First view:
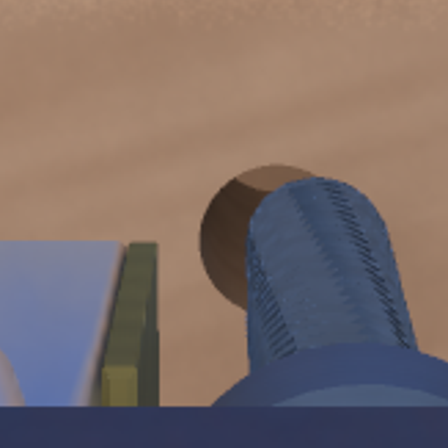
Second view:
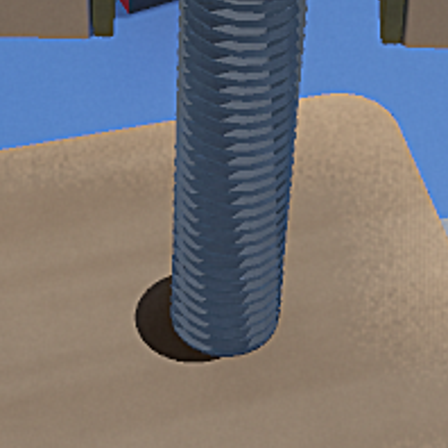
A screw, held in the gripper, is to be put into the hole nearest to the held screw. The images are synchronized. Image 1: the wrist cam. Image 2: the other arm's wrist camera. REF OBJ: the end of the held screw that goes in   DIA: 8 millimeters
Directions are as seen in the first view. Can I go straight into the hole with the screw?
Not yet. Move the screw 2.2 mm left. Then guide it straight in.
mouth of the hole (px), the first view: [276, 241]
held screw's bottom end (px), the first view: [316, 245]
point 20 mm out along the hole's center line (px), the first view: [279, 364]
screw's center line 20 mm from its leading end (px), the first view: [334, 373]
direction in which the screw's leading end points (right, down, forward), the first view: [-0.02, -0.14, 0.99]
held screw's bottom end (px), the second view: [225, 316]
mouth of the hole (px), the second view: [194, 316]
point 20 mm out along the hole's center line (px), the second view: [197, 119]
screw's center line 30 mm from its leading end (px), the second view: [242, 9]
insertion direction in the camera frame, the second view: [-0.11, 0.70, 0.71]
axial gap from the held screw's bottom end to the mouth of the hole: 0.2 mm
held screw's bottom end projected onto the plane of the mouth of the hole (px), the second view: [225, 318]
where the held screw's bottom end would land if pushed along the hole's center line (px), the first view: [316, 244]
